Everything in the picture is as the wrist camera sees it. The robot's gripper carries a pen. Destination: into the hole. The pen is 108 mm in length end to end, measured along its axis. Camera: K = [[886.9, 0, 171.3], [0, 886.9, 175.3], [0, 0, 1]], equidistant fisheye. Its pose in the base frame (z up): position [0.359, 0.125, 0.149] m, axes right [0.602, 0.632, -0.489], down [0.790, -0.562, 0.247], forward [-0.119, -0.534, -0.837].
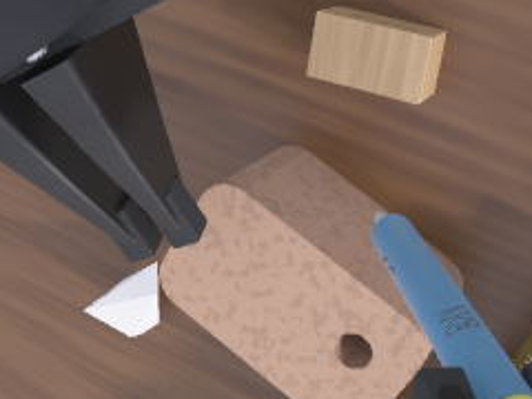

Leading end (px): (377, 213)
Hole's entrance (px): (353, 351)
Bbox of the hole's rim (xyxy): [334, 333, 372, 369]
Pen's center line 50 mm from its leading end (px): (431, 294)
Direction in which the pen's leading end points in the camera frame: [0.00, -0.29, 0.96]
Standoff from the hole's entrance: 0.4 mm
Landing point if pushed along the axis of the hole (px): (378, 212)
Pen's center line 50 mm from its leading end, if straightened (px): (306, 283)
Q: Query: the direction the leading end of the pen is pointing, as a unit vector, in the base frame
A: [-0.34, -0.35, -0.87]
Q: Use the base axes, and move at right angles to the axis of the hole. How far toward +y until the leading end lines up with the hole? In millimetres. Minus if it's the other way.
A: -30.1
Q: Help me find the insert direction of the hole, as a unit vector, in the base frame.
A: [0.00, 0.00, -1.00]
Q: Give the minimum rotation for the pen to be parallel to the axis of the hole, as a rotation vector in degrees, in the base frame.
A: [21, -20, 0]
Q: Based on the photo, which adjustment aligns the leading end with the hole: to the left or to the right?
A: Left
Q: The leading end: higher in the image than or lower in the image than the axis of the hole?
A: Higher
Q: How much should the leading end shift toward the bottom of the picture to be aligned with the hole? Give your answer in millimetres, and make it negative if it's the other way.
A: 39.9
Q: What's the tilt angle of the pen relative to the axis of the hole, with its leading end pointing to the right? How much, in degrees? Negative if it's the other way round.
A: -29
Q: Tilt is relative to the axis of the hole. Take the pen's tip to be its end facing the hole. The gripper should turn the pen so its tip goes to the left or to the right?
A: So the tip goes to the right.
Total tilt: 29 degrees
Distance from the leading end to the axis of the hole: 40.0 mm
